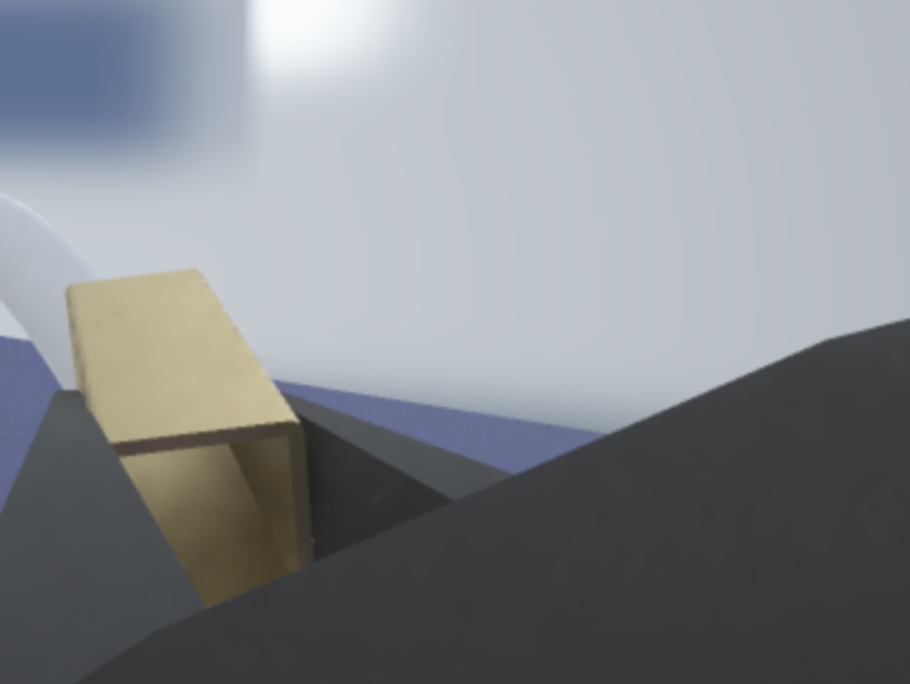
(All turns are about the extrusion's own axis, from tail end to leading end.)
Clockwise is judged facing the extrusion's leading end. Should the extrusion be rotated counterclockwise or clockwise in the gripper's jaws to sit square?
Counterclockwise

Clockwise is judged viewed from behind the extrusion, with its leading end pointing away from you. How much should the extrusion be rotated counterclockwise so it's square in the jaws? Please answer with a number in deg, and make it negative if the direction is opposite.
-8
